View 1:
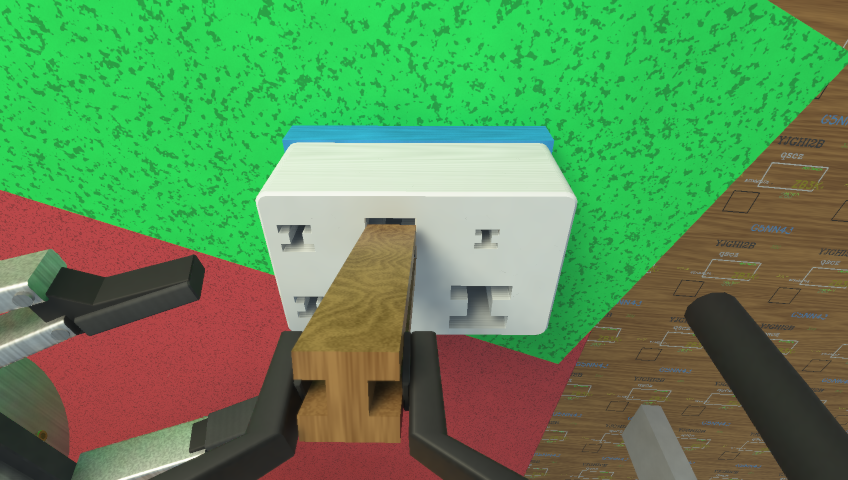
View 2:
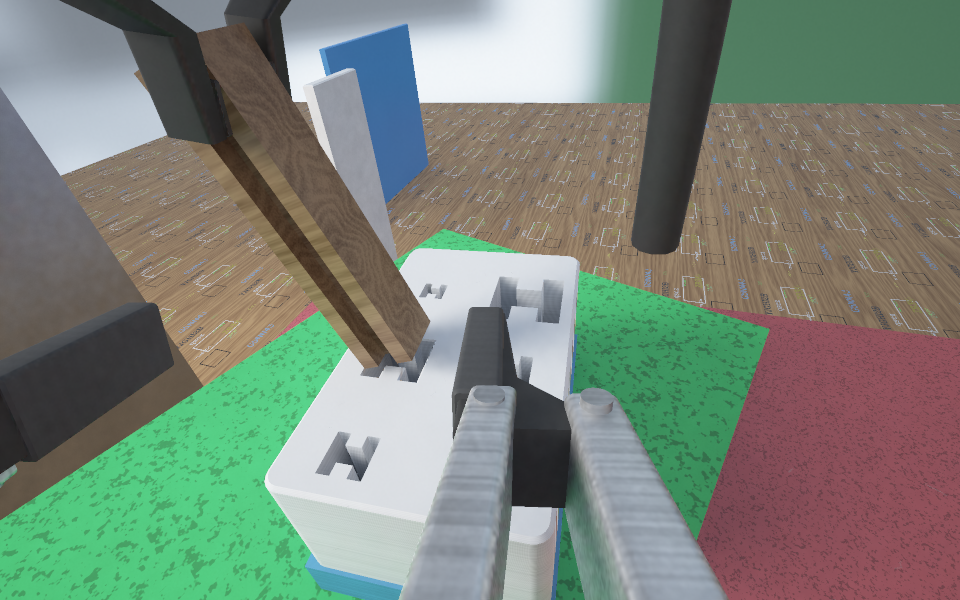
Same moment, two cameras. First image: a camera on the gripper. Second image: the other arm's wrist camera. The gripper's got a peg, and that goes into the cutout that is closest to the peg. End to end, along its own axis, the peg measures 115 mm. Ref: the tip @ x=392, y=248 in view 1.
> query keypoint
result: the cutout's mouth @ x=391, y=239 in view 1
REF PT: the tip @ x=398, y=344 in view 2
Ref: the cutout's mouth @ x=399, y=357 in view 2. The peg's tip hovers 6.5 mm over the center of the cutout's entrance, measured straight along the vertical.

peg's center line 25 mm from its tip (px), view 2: x=365, y=297
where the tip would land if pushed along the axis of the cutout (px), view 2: x=401, y=356
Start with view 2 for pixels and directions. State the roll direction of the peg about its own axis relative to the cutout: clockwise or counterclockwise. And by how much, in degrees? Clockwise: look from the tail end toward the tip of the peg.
0.0 deg
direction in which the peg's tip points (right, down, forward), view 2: [0.41, 0.76, 0.50]
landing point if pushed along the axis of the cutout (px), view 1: x=392, y=240
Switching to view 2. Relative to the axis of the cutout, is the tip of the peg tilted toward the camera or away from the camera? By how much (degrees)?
10.2 deg toward
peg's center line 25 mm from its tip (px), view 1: x=387, y=265
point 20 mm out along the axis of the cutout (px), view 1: x=388, y=264
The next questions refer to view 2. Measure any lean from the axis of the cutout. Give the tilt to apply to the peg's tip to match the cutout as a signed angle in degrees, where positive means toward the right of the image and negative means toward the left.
-17.3°
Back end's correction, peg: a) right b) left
a
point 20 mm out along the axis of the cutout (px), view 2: x=389, y=320
